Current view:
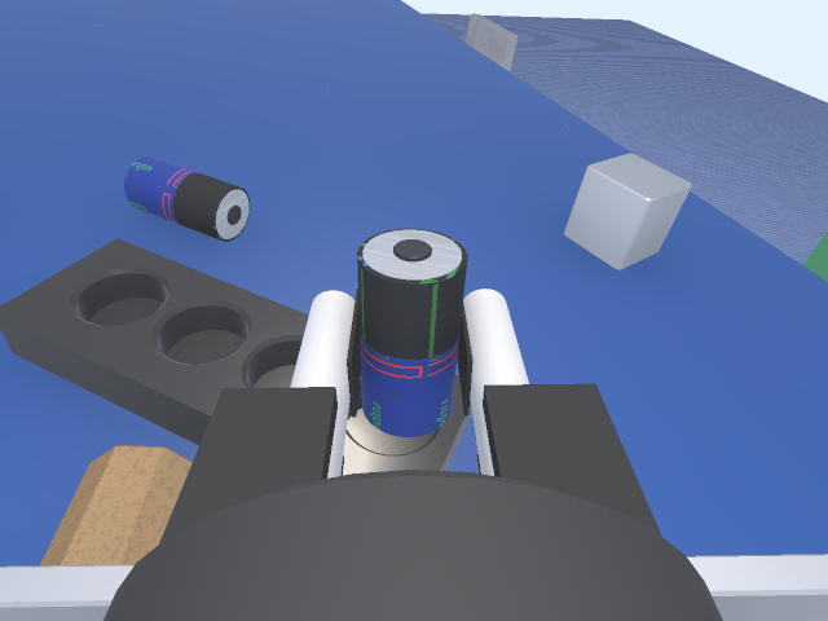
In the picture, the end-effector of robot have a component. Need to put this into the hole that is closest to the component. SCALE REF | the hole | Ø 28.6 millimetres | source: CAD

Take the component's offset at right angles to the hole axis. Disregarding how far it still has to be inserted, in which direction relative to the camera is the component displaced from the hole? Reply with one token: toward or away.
toward

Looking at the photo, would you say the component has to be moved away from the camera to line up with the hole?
Yes

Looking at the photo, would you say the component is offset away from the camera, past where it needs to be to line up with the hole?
No

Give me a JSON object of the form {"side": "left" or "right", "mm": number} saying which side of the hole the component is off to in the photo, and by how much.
{"side": "right", "mm": 4.3}

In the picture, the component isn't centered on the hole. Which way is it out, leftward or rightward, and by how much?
Rightward, 4.3 mm

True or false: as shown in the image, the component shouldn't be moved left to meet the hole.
False

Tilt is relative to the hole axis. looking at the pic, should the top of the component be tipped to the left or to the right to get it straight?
right

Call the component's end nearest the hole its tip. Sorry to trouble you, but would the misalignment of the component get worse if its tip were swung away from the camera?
No

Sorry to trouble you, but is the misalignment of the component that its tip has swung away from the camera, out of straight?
No
